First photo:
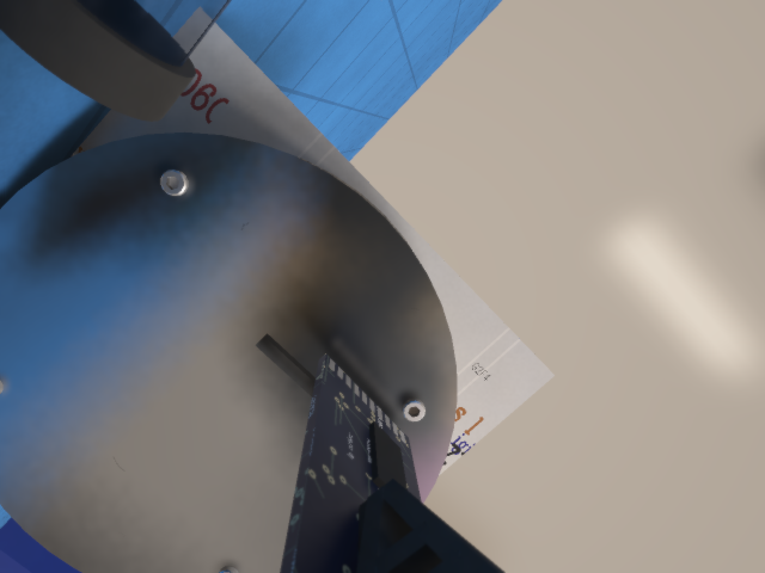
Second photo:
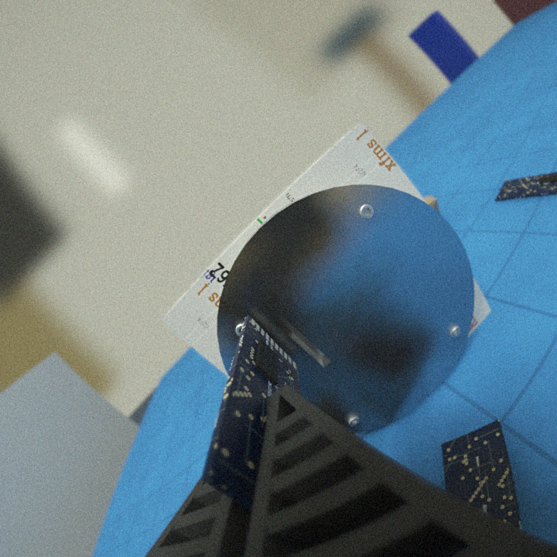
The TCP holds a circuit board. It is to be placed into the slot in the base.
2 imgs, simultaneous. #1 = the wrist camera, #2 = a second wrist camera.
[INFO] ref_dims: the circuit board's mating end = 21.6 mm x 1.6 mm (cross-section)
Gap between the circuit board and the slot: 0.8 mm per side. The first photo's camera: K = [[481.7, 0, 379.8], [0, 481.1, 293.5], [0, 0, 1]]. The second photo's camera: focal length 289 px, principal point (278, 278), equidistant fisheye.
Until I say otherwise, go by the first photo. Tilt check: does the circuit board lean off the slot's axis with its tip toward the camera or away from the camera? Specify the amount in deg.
toward, 2°
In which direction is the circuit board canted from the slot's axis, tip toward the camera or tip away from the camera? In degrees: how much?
toward, 2°
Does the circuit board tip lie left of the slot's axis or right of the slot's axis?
right
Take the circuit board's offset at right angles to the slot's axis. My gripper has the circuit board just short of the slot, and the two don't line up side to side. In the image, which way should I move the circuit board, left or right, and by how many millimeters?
Left, 10 mm
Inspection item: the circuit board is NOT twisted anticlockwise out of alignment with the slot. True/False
True
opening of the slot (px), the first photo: (309, 383)
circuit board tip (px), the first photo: (365, 399)
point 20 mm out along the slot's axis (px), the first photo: (290, 441)
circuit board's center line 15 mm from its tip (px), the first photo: (367, 448)
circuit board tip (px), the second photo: (271, 342)
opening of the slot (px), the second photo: (303, 342)
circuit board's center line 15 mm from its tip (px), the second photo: (271, 367)
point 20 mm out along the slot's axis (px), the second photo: (314, 379)
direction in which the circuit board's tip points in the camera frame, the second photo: [-0.01, -0.21, 0.98]
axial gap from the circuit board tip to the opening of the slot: 3 mm
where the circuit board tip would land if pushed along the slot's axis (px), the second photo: (271, 338)
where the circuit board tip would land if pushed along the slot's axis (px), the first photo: (365, 392)
